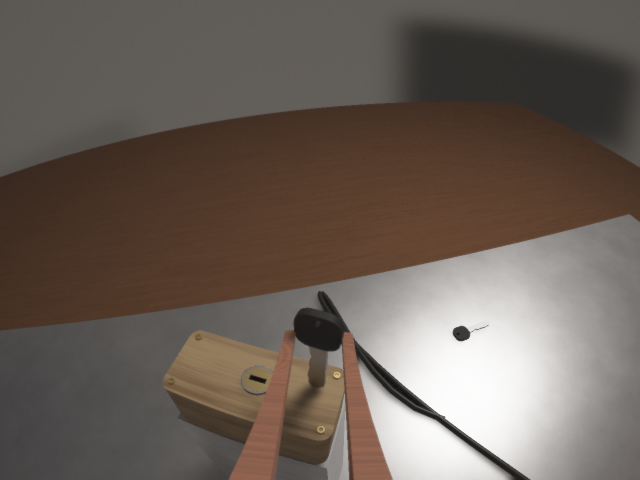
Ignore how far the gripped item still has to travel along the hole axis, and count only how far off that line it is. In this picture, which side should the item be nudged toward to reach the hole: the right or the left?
It should be nudged toward the left.
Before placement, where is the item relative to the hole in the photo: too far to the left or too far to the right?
It's too far to the right.
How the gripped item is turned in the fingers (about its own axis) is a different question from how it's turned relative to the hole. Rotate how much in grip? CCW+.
+18°
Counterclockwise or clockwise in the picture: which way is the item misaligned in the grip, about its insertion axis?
clockwise
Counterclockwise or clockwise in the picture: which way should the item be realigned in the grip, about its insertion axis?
counterclockwise
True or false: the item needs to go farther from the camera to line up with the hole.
True
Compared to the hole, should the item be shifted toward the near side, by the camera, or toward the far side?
Toward the far side, 6.2 mm.
